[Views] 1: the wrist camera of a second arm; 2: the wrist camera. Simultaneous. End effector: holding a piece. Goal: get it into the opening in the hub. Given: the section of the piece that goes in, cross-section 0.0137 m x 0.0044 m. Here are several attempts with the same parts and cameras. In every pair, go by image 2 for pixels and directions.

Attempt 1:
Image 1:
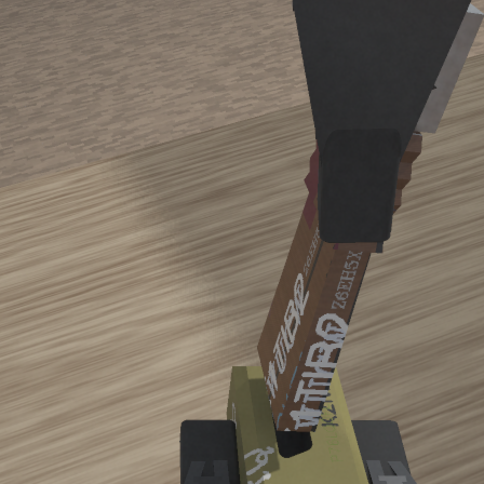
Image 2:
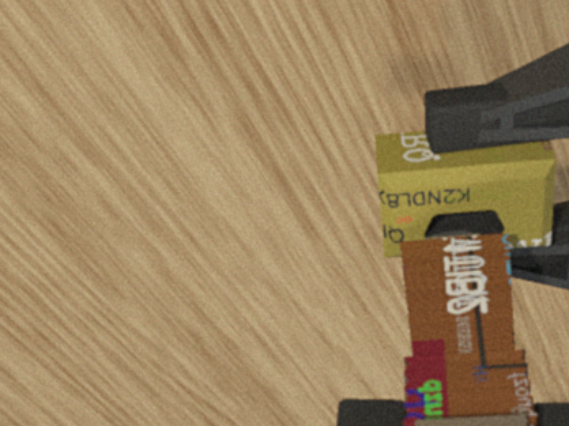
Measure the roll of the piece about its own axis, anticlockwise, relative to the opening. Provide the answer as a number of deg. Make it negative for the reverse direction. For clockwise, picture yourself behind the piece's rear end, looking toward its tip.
2
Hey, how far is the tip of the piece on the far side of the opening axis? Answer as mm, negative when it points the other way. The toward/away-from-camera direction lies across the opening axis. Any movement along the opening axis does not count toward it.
1.9
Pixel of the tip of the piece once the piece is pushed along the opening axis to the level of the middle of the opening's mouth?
(452, 234)

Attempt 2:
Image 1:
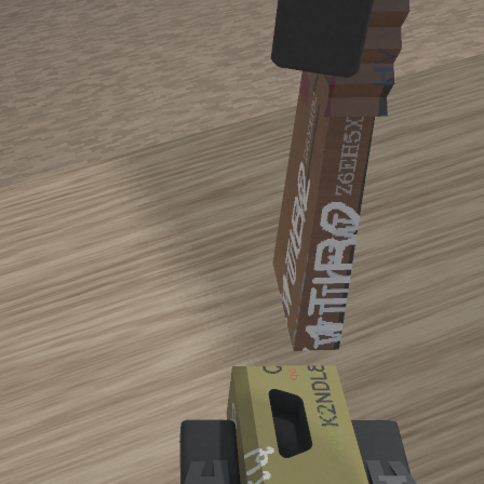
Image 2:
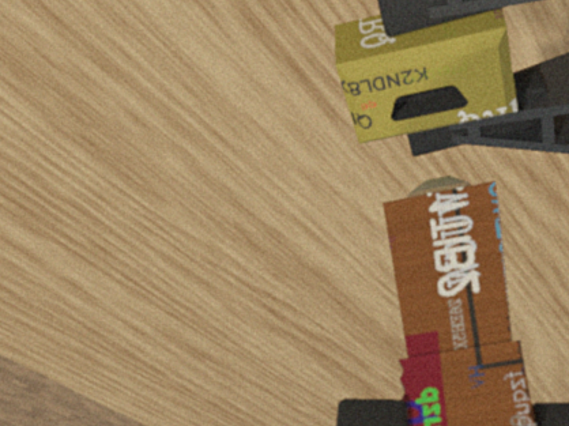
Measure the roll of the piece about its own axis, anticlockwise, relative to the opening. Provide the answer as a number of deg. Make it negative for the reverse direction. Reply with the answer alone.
0
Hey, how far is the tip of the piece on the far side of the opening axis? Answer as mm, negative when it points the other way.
1.7
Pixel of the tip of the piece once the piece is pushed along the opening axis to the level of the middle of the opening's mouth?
(428, 109)
